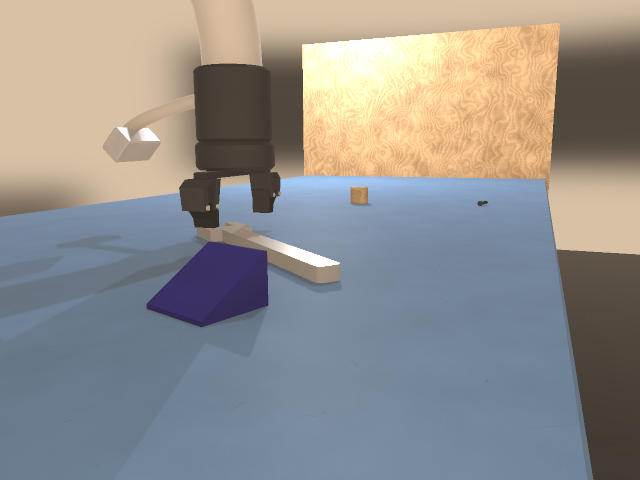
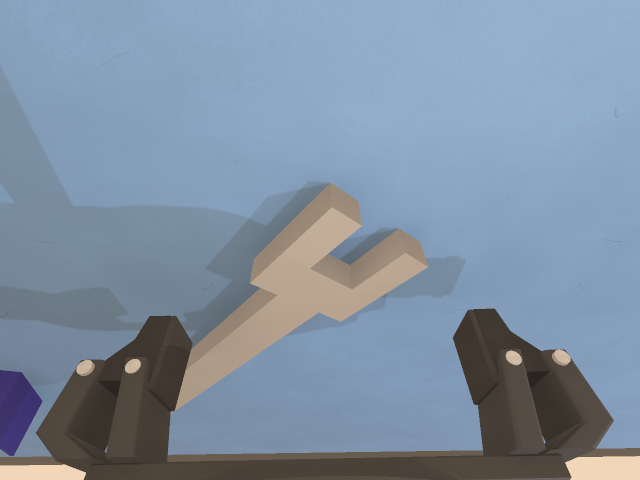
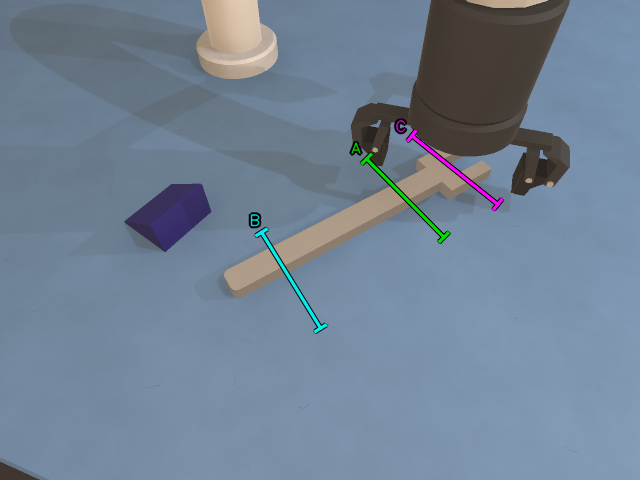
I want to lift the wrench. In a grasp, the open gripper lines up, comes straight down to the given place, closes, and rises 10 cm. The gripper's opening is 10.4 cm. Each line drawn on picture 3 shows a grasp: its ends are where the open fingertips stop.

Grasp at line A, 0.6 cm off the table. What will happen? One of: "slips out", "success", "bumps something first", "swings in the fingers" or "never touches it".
success
